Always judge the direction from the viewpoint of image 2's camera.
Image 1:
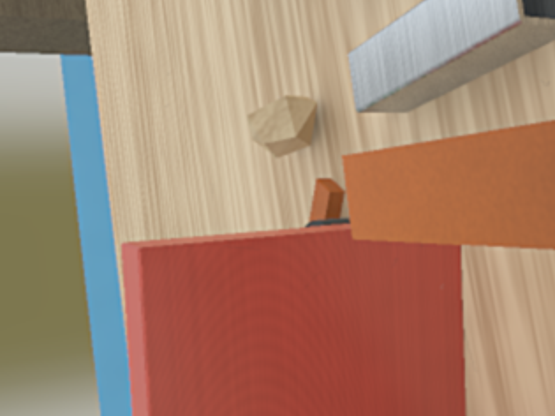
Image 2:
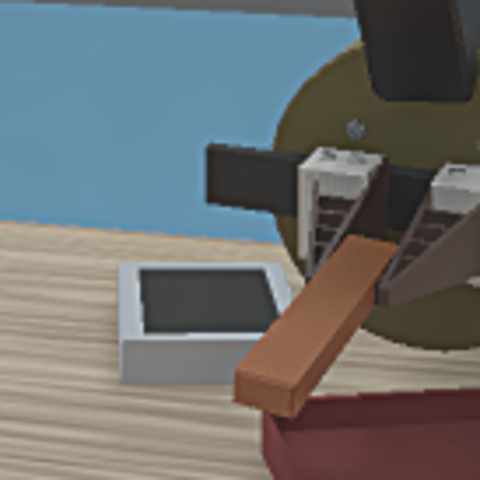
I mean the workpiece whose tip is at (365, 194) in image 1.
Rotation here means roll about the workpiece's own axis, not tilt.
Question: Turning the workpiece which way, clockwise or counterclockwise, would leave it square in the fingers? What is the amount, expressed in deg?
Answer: 4 degrees counterclockwise

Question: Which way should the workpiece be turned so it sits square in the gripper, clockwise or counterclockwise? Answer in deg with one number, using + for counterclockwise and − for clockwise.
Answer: 4
